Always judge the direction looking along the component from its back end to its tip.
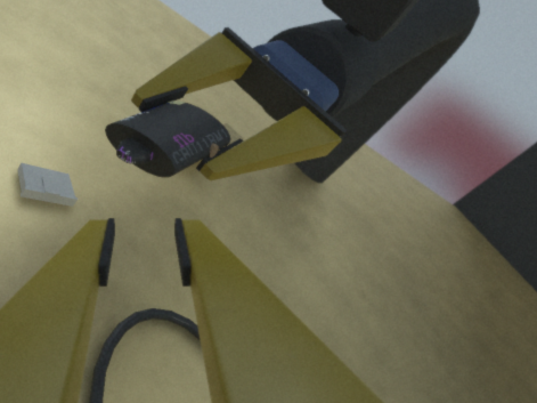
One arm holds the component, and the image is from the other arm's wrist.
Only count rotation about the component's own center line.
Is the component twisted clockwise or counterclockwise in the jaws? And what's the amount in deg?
Clockwise, 17°

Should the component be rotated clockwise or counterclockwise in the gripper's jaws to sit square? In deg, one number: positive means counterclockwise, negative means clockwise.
17
